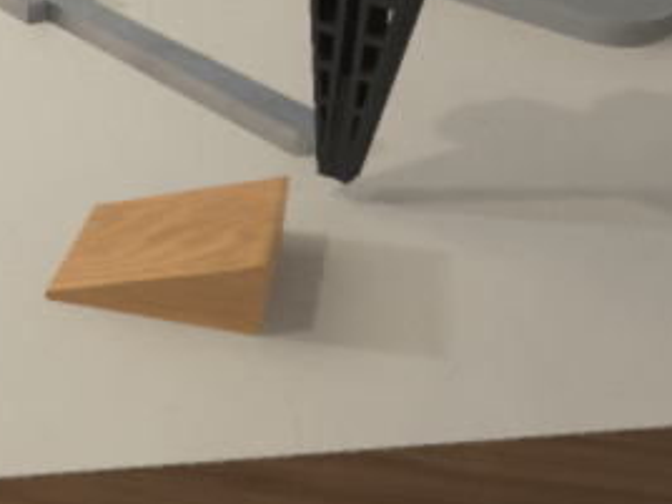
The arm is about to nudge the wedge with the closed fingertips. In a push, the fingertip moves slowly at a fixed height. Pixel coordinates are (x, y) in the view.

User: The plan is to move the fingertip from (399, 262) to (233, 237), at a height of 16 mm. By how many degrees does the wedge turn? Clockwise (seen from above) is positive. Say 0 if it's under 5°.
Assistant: 0
